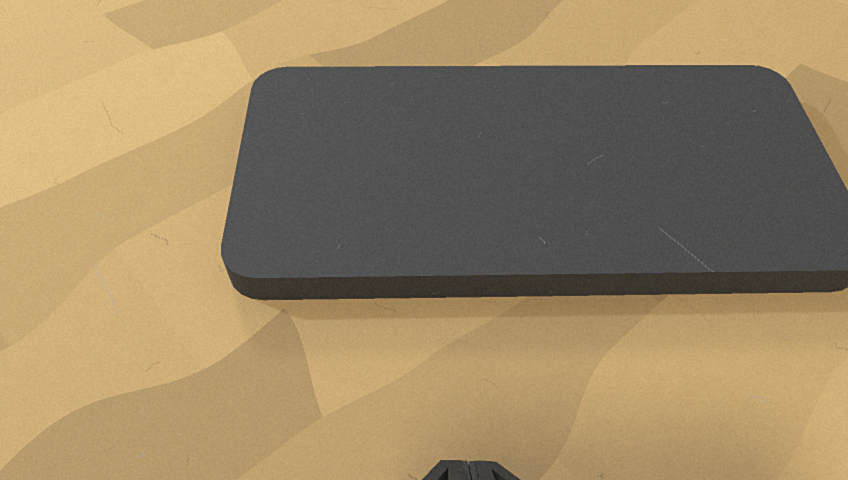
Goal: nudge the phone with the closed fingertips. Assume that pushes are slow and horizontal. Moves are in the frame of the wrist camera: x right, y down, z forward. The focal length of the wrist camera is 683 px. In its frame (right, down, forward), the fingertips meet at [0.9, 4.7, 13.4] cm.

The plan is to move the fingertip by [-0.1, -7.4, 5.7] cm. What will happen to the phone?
It slides, and turns clockwise by about 25° (seen from above).

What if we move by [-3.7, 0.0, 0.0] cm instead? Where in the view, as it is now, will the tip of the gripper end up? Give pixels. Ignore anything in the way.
[281, 477]
